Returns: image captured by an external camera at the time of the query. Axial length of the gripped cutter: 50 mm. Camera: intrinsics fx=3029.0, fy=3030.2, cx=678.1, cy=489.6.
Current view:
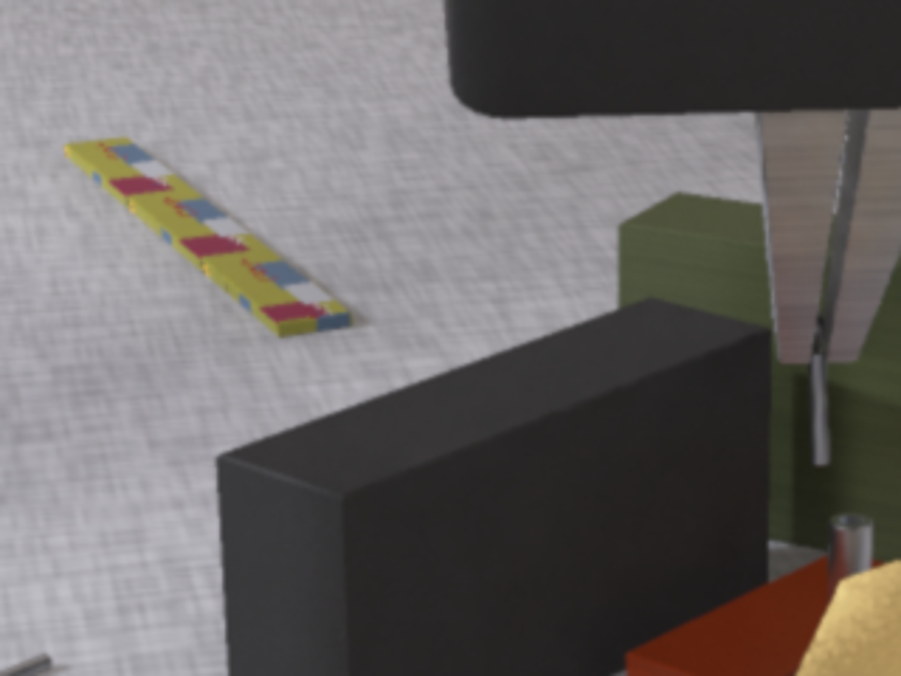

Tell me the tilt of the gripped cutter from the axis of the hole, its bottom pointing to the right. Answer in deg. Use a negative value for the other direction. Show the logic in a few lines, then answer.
Bottom at (821, 464)
20 mm back along its center line: (817, 363)
If it were straight, that would be at (823, 365)
The difference has a component of 6.5 px to the left
At about 5.25 px/mm, that's 6.5 / 5.25 = 1.2 mm
Its top leans asin(1.2 / 20) = 3° that way, so its bottom points to the right
Answer: 3

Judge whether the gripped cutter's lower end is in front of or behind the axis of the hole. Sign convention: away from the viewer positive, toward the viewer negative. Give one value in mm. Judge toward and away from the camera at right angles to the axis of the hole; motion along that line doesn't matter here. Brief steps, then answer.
Bottom at (821, 464), hole at (850, 520)
Gap along the axis ≈ 12.6 mm
Pushed straight in, it lands at (819, 524)
Its miss has a component of 5.0 px toward the viewer
Scale that way ≈ 1.93 px/mm
Offset = 5.0 / 1.93 = 2.6 mm
Answer: -2.6

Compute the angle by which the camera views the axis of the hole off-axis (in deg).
68

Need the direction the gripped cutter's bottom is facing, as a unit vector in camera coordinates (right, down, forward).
[0.05, 0.96, 0.27]

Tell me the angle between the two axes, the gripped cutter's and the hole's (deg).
7
